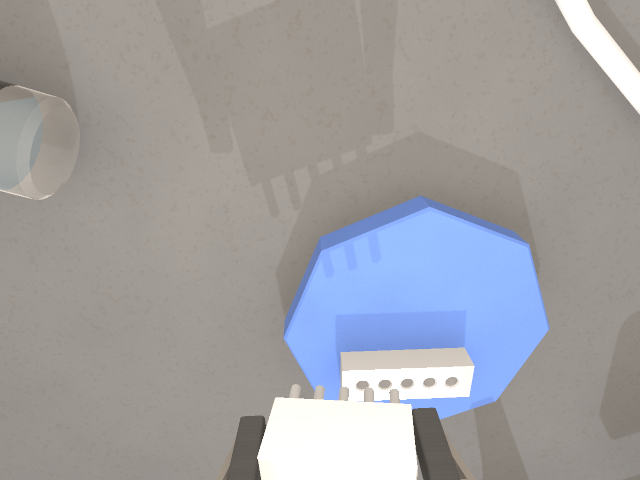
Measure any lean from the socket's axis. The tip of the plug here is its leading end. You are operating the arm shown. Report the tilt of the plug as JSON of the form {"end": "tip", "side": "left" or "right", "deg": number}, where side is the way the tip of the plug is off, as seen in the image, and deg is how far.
{"end": "tip", "side": "right", "deg": 9}

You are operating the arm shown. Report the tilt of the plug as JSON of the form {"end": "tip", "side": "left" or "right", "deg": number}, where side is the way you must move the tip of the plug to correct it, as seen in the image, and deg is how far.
{"end": "tip", "side": "left", "deg": 9}

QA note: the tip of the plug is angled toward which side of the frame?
Right

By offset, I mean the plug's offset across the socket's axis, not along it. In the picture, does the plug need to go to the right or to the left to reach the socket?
It needs to go to the right.

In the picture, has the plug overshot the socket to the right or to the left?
It has overshot to the left.

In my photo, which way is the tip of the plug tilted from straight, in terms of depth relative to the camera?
Away from the camera

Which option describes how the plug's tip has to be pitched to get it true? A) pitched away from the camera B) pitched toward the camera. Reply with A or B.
B

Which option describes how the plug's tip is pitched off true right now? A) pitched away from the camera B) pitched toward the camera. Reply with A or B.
A

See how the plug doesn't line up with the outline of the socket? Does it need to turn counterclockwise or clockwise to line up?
clockwise

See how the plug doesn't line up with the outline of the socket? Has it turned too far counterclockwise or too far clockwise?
counterclockwise

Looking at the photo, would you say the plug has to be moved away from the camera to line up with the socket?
Yes
